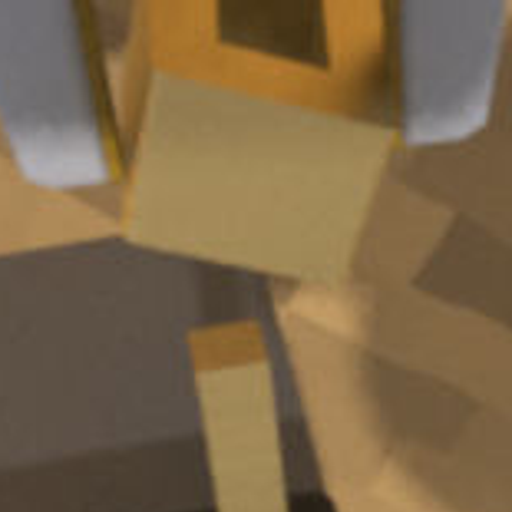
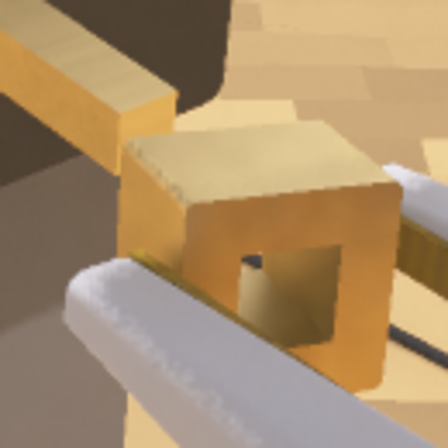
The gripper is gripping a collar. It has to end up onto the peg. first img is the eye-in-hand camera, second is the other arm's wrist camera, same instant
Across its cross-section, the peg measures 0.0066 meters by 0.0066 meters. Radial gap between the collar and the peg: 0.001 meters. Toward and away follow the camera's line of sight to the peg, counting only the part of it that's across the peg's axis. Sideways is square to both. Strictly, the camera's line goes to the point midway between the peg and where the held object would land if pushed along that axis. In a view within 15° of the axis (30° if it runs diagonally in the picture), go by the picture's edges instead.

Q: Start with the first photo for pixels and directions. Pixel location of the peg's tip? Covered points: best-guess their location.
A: (227, 346)

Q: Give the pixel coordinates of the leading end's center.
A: (231, 189)

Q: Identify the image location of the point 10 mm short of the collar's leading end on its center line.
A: (259, 71)

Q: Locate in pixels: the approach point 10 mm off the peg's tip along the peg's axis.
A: (211, 235)

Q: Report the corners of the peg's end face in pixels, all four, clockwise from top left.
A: (187, 331), (257, 319), (268, 361), (196, 373)

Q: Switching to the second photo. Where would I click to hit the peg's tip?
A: (146, 133)

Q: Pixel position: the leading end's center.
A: (218, 228)

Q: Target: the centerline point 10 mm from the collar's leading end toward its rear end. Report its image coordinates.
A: (267, 279)

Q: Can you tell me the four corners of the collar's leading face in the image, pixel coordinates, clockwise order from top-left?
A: (121, 136), (325, 117), (308, 313), (110, 340)

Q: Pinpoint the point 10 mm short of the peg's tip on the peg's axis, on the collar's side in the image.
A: (221, 186)

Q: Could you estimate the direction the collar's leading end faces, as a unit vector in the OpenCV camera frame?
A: [-0.36, -0.35, 0.86]

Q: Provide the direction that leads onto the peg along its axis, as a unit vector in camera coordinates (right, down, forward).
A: [-0.64, -0.44, 0.62]

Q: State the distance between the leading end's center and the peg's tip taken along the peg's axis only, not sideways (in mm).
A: 12

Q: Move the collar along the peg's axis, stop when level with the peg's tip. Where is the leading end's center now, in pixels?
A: (125, 161)

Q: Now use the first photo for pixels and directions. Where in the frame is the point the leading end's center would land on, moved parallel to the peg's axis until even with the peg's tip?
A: (249, 328)

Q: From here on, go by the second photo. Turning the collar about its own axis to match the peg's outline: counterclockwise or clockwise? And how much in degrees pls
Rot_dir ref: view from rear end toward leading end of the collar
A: 5.3° counterclockwise

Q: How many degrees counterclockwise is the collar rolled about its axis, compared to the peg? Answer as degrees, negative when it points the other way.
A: -5.3

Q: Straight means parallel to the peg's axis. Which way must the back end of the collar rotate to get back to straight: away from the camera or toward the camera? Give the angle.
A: Away from the camera, 21.4°

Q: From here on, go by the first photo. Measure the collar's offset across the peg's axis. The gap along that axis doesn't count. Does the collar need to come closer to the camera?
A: Yes.

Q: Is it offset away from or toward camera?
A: Away
